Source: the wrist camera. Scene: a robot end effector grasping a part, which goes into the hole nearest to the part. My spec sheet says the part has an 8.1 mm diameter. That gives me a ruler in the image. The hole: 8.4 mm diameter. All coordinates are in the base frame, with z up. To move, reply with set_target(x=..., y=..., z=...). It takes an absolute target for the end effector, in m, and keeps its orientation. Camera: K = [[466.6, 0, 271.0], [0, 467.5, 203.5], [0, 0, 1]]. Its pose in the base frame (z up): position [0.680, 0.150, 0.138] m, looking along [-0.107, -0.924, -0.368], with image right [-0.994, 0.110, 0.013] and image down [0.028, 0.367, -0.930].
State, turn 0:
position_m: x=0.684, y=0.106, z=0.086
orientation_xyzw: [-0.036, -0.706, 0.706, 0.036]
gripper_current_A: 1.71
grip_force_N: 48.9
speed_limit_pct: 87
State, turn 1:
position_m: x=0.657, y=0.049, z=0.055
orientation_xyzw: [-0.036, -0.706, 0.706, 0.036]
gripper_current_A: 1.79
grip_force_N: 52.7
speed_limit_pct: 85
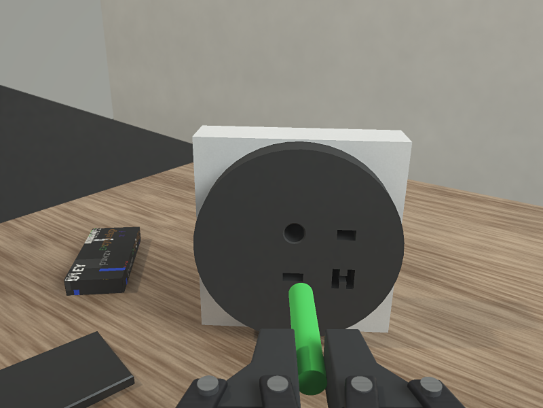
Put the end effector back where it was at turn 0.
set_target(x=0.684, y=0.106, z=0.086)
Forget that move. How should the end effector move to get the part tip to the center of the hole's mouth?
set_target(x=0.653, y=0.009, z=0.058)
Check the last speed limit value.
85%
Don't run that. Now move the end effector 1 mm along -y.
set_target(x=0.657, y=0.048, z=0.055)
